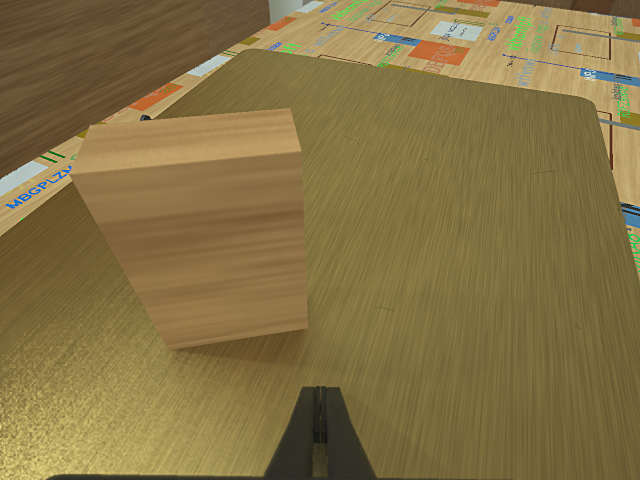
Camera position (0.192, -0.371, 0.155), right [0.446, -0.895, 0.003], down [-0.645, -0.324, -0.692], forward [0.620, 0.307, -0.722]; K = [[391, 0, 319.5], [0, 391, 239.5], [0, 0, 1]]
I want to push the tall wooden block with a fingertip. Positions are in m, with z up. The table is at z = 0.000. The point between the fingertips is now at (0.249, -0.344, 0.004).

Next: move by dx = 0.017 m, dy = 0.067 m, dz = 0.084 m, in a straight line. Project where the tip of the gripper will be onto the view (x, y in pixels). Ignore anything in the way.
(155, 139)

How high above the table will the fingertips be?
0.088 m

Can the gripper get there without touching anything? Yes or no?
No

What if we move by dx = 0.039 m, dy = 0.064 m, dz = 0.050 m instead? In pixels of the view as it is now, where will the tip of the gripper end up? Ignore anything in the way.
(224, 187)
